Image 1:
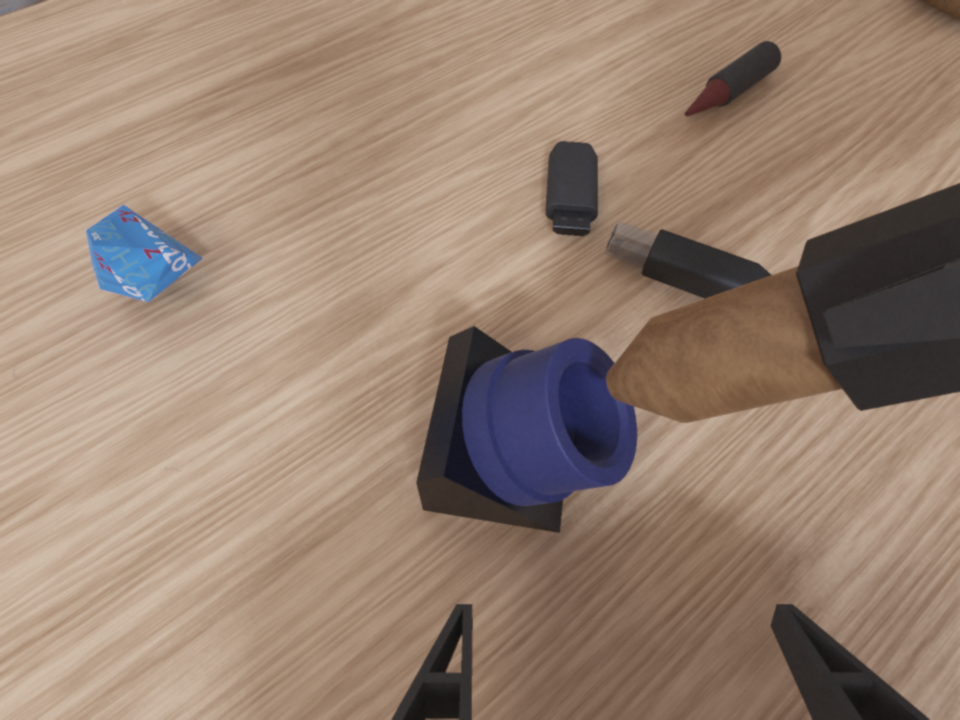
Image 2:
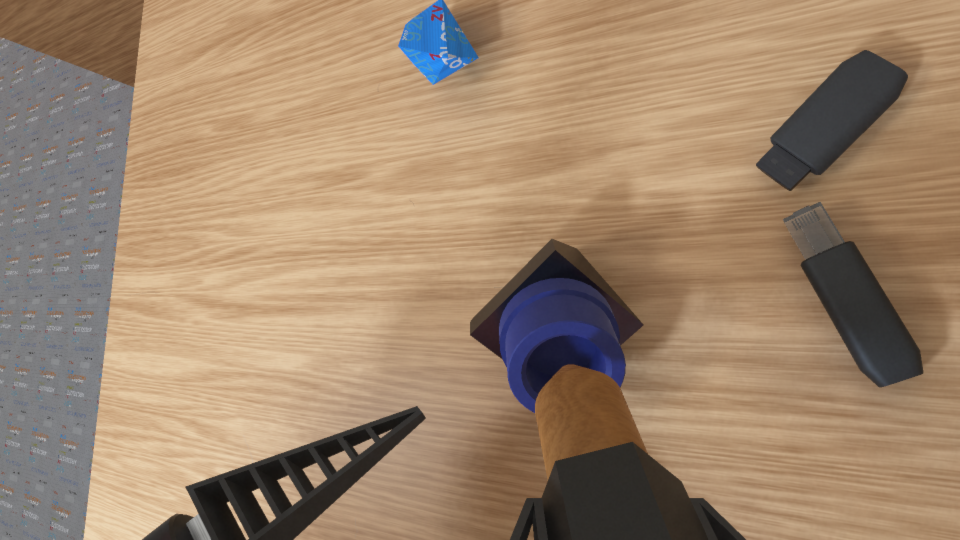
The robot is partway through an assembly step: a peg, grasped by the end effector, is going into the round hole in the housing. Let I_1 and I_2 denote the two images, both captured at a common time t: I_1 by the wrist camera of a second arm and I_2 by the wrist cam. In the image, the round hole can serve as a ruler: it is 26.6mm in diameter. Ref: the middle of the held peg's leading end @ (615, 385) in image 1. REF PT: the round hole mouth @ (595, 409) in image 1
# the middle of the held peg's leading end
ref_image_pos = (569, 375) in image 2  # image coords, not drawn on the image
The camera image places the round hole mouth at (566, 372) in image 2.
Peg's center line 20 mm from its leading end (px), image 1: (690, 363)
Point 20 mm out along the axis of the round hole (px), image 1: (665, 391)
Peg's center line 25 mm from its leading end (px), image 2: (585, 428)
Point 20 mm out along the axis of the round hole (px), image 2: (575, 411)
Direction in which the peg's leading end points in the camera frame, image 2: [-0.03, -0.42, 0.91]
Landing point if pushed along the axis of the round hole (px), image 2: (566, 360)
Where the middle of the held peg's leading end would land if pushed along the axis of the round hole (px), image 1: (588, 392)
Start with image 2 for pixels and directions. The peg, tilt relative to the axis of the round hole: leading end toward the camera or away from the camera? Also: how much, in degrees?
1° toward
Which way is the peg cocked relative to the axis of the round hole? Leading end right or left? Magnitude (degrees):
2° left
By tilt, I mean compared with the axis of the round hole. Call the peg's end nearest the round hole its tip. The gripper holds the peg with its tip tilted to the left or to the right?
The tip is tilted to the left.
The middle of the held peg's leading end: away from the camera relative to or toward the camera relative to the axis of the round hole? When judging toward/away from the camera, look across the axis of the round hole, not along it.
Toward
